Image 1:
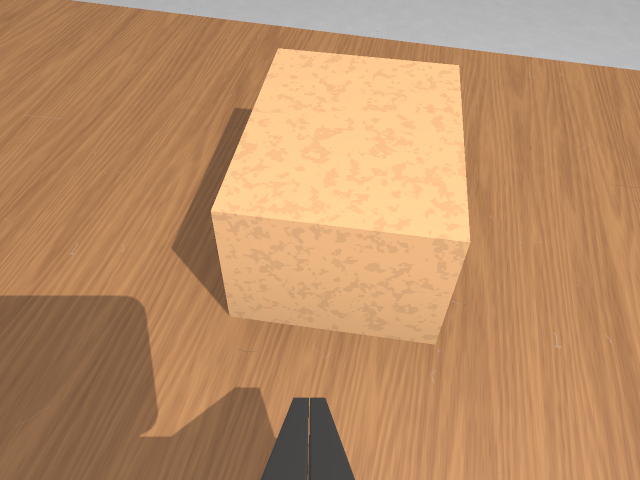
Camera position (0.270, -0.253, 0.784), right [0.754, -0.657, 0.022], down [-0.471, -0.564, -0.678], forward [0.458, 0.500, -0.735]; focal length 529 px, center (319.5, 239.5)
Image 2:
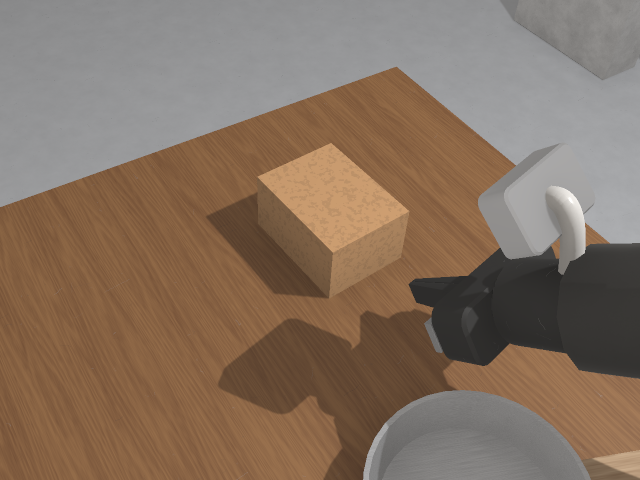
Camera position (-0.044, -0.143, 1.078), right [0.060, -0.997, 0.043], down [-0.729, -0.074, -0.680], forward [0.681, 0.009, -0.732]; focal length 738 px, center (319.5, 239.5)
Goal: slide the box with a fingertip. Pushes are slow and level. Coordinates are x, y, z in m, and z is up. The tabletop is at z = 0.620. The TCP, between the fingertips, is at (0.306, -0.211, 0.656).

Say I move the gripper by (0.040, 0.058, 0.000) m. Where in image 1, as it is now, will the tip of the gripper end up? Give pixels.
(288, 225)

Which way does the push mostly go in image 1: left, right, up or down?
up

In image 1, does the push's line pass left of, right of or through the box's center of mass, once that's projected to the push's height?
Left of it

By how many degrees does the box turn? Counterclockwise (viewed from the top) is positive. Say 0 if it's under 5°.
-9

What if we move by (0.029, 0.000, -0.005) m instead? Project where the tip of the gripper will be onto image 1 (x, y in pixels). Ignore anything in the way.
(387, 369)

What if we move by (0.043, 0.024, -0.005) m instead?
(362, 290)

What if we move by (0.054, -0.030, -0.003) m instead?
(530, 387)

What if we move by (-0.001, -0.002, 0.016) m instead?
(311, 405)

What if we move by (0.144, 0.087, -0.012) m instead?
(422, 107)
